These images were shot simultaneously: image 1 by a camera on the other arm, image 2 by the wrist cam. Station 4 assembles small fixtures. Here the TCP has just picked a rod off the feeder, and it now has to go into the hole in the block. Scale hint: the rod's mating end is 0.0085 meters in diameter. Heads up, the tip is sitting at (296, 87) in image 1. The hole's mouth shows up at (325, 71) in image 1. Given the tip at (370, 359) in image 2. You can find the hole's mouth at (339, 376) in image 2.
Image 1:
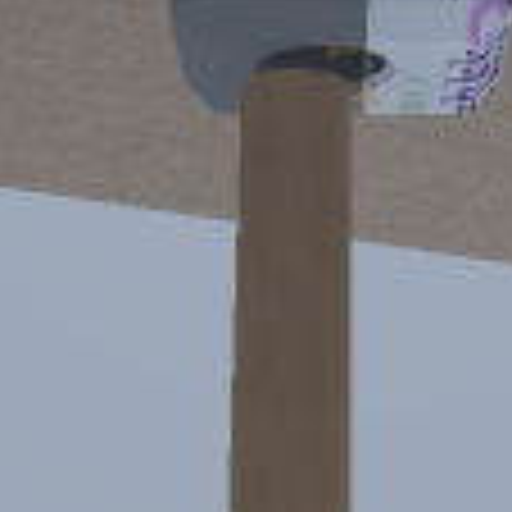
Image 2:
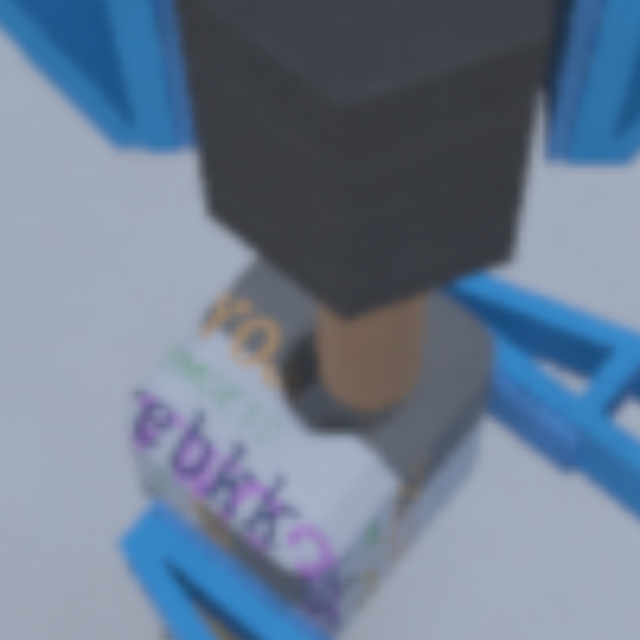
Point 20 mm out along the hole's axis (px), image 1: (322, 331)
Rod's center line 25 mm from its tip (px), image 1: (290, 428)
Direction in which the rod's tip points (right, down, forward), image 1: [0.00, -0.89, 0.47]
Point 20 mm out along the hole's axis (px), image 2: (339, 291)
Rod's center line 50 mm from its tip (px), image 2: (374, 97)
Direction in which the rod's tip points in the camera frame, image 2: [-0.01, 0.44, 0.90]
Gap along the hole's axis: 0.002 m
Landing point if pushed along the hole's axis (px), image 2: (370, 367)
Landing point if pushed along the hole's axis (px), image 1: (296, 64)

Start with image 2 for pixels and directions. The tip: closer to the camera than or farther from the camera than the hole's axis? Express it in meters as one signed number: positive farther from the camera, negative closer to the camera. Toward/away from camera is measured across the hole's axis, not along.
+0.001

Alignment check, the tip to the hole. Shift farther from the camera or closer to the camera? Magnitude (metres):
Closer, 0.001 m
